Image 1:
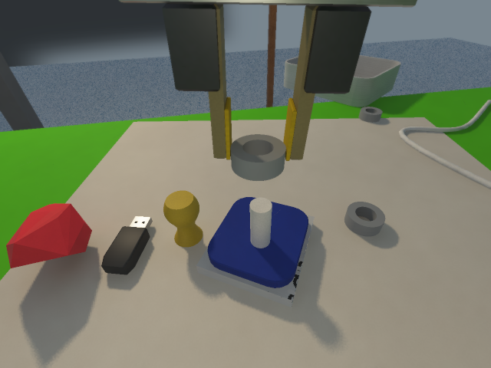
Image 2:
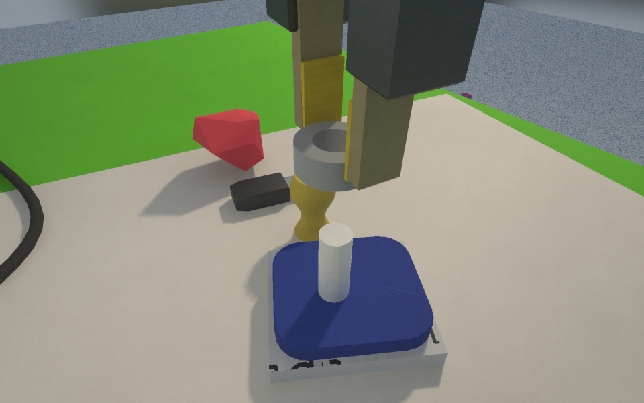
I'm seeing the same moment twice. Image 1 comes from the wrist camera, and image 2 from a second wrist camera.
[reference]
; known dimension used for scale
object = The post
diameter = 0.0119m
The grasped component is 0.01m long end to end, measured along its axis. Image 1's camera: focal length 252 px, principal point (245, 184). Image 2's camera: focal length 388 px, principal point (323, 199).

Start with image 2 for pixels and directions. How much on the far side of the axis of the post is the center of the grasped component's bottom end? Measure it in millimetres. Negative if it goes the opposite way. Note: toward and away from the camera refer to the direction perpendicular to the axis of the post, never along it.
1
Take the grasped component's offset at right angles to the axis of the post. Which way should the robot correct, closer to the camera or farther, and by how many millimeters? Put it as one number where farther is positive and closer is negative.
-1 mm
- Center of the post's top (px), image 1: (260, 204)
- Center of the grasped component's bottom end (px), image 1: (257, 165)
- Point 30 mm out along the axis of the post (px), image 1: (261, 157)
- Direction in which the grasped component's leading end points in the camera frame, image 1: [0.01, 0.78, 0.62]
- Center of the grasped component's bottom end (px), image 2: (334, 168)
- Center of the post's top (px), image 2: (335, 234)
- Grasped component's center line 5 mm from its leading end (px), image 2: (334, 154)
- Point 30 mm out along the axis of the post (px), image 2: (338, 159)
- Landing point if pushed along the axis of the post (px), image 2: (332, 231)
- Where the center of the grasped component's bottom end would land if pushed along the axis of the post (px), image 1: (257, 205)
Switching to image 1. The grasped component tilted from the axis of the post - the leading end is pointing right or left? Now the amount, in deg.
Left, 1°
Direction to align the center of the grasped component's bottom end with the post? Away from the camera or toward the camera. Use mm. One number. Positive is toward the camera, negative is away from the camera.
-1
